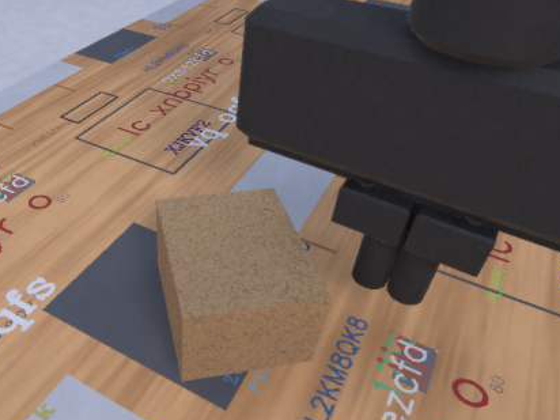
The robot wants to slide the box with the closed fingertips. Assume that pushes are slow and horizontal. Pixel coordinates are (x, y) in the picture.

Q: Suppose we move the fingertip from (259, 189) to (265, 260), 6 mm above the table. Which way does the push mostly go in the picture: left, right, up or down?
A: down

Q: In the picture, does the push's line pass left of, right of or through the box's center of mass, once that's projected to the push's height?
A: Right of it

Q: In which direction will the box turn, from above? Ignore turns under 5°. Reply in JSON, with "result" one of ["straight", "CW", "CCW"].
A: {"result": "CW"}
